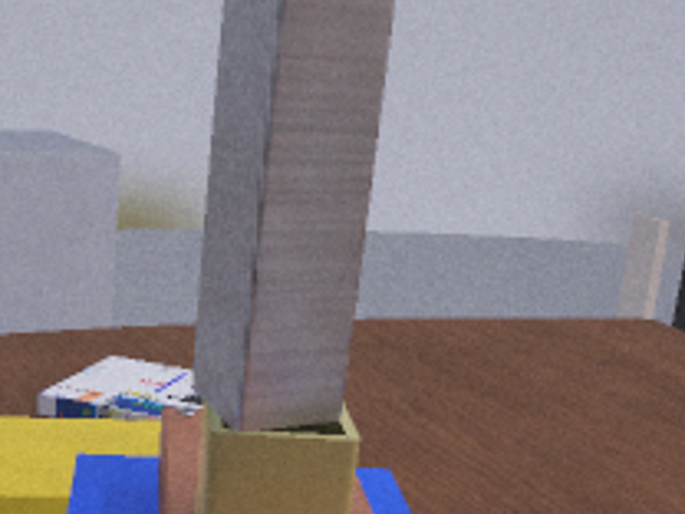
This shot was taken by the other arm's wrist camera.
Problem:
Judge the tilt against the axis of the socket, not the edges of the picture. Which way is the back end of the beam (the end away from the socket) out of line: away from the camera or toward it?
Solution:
Toward it

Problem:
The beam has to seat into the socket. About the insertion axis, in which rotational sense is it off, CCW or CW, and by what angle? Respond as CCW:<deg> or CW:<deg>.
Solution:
CCW:21.2

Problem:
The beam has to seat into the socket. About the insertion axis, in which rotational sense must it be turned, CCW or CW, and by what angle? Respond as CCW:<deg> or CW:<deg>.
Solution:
CW:21.2

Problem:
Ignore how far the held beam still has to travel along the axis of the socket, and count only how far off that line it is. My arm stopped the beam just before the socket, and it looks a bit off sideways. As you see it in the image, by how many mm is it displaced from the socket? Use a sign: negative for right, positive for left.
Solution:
+2.5 mm

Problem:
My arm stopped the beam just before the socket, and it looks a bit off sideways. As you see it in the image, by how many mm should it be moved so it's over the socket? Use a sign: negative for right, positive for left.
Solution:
-2.5 mm
